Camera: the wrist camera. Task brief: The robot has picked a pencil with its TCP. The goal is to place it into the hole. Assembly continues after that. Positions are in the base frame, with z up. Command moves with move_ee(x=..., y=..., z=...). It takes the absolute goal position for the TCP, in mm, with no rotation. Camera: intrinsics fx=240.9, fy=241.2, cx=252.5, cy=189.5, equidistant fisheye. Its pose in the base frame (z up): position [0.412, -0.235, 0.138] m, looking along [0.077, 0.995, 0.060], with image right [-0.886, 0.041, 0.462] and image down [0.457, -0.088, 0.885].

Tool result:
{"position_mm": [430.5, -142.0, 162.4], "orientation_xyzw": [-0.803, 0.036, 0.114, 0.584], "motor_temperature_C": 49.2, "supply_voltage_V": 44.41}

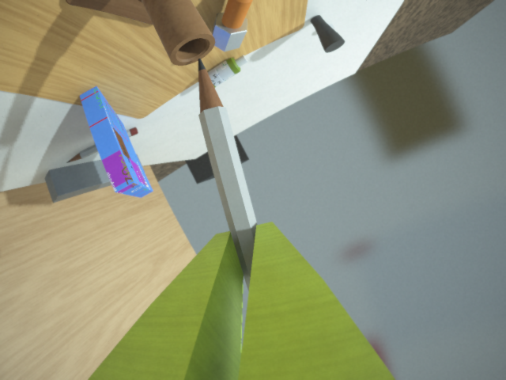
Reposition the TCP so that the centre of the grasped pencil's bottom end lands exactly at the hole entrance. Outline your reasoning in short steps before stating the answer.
Now at [430.5, -142.0, 162.4]
Move by [0.4, -5.9, -1.5]
x: 430.5 + 0.4 = 430.9
y: -142.0 - 5.9 = -147.9
z: 162.4 - 1.5 = 160.9
Final answer: move_ee(x=430.9, y=-147.9, z=160.9)

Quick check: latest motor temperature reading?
49.2 C
